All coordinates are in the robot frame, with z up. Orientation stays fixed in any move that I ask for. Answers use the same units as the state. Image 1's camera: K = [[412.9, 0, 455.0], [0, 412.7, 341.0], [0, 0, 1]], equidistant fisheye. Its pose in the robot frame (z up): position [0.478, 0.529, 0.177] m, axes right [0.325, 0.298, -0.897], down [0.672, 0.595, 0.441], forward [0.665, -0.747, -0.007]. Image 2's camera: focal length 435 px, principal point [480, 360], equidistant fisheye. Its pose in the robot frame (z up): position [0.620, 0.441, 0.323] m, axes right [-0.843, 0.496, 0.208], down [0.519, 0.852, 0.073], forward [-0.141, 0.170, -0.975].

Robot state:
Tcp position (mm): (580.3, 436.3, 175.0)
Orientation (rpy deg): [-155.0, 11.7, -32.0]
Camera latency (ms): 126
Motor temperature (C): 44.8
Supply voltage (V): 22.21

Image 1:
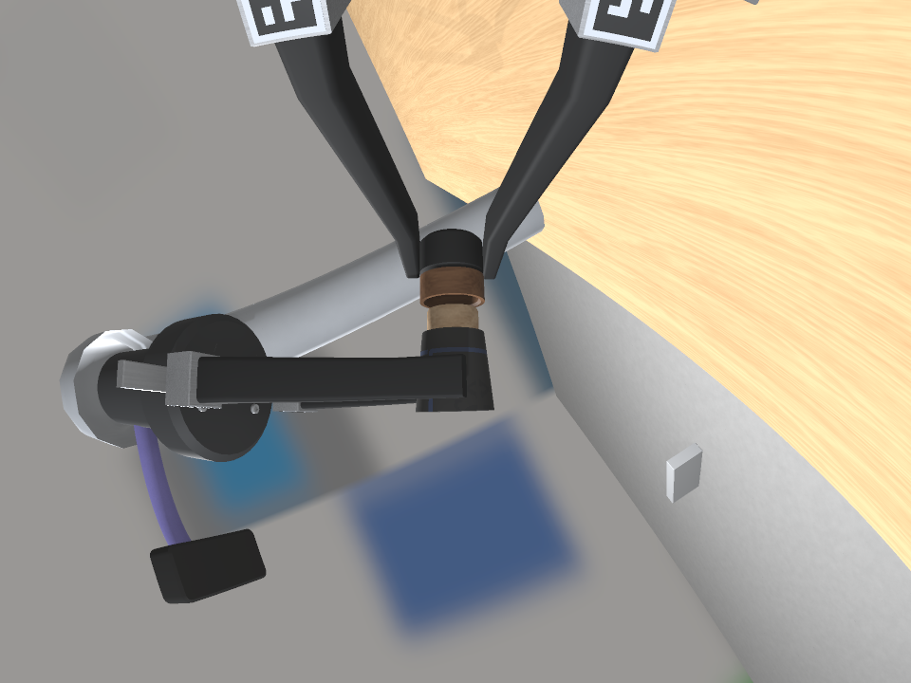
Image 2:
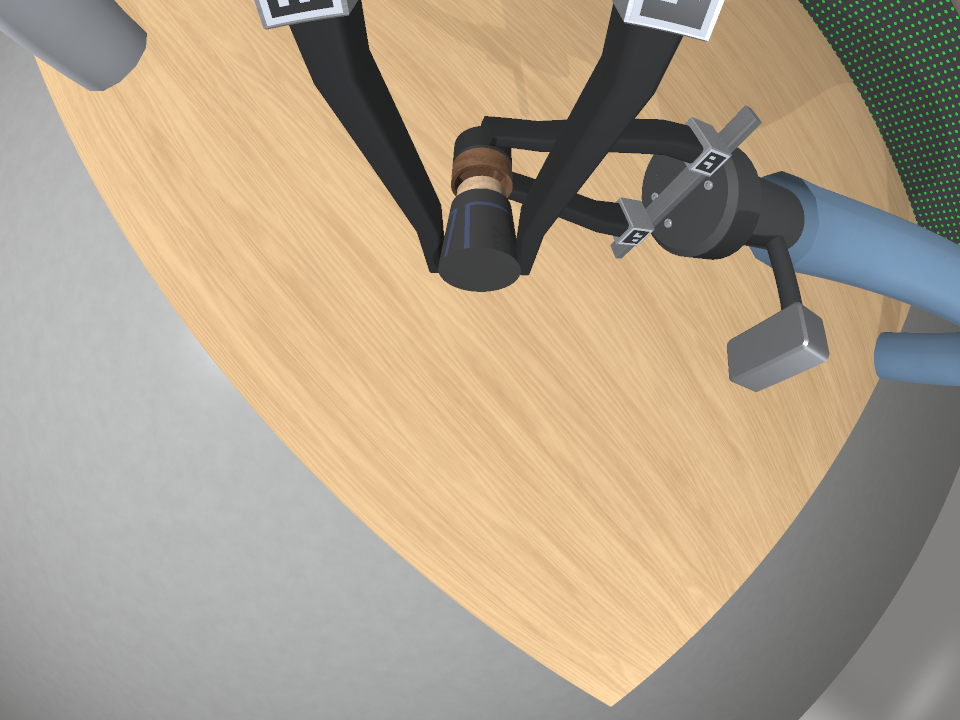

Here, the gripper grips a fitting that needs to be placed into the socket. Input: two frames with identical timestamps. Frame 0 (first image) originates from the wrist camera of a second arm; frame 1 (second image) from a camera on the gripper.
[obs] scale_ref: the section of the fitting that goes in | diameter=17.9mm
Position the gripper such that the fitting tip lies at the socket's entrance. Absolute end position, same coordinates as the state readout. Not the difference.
(578.8, 434.3, 173.8)
